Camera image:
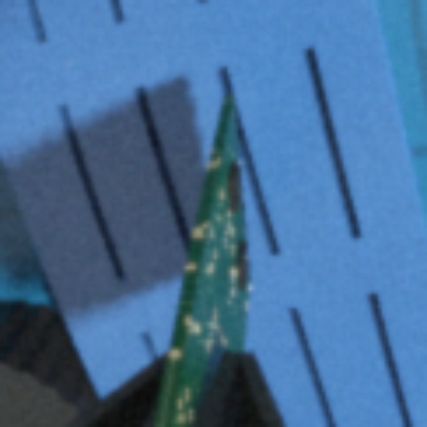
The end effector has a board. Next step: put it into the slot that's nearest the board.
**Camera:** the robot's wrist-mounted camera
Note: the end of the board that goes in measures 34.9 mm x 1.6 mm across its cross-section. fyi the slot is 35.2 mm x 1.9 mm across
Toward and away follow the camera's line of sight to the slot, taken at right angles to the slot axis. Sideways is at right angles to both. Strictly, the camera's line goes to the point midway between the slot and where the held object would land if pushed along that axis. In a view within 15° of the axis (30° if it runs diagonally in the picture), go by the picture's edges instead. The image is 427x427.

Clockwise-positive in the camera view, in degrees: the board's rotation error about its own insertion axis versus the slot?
12.8°
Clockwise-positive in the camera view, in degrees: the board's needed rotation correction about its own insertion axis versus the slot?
-12.8°
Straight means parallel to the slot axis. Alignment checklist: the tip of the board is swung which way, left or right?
left
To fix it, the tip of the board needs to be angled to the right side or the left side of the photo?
It needs to be angled to the right side.
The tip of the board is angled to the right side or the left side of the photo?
It is angled to the left side.
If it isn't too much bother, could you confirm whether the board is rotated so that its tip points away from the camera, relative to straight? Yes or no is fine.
No
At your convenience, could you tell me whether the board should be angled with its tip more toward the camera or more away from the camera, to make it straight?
Away
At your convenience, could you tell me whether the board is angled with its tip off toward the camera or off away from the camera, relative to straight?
Toward
